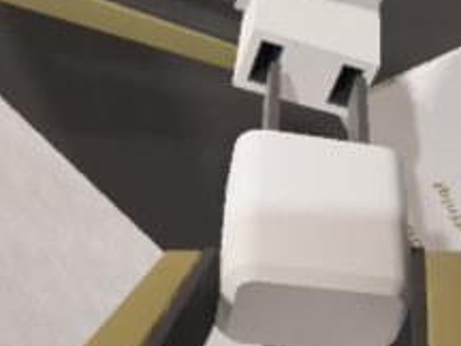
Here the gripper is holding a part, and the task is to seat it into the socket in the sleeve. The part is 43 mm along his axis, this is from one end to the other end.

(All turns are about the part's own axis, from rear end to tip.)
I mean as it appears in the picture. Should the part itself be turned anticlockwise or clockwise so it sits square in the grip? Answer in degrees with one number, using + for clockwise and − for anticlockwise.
-15
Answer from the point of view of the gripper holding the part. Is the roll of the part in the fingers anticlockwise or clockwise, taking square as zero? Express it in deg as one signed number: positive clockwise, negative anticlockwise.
15
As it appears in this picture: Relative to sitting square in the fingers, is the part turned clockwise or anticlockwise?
clockwise
